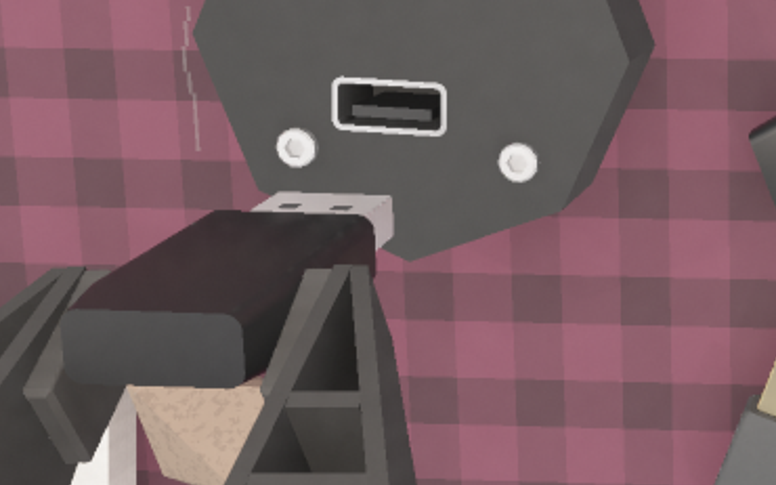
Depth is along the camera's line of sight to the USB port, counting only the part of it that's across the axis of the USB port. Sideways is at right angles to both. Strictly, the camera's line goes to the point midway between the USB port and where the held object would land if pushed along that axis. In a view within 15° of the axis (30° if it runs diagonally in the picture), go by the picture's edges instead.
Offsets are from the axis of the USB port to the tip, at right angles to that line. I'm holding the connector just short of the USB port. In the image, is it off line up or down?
down
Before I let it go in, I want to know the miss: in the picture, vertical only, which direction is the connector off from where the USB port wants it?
Down
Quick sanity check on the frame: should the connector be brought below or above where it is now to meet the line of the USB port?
Above
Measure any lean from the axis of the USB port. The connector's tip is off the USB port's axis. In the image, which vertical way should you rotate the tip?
Down
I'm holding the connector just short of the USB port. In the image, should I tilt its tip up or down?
Down
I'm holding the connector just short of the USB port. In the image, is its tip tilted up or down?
Up
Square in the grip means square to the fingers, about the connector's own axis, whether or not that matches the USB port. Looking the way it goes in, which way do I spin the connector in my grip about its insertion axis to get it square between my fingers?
Counterclockwise
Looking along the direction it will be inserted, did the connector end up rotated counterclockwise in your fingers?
No
